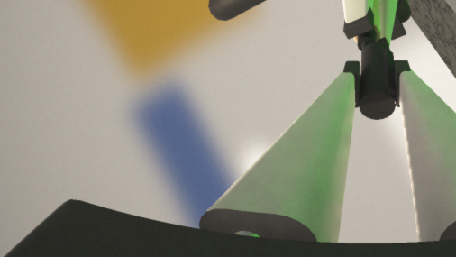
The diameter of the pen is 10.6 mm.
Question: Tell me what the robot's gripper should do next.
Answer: Move the held marker cap 4.8 mm left and 1.5 mm farther from the camera. Then push it straight on.

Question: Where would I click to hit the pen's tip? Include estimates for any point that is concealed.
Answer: x=366, y=52

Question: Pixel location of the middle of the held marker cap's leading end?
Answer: x=376, y=54

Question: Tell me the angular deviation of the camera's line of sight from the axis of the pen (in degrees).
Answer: 31

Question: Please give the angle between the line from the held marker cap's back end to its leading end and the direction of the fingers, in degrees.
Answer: 17

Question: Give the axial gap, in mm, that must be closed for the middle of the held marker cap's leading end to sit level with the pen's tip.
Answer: 4.8 mm

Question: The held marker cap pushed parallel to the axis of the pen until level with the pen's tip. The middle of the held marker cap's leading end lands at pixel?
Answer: x=376, y=49
